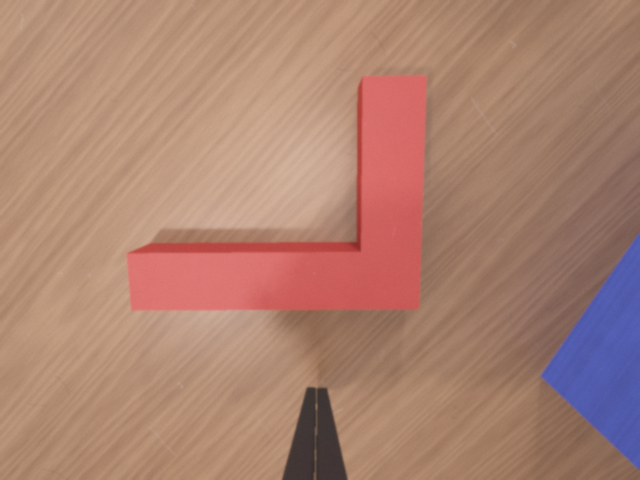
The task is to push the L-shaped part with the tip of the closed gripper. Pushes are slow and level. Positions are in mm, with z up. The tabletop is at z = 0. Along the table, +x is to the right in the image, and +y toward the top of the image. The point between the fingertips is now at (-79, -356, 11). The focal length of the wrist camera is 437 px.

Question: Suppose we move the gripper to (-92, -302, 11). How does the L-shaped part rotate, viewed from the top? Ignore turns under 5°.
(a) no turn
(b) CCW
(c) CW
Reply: c
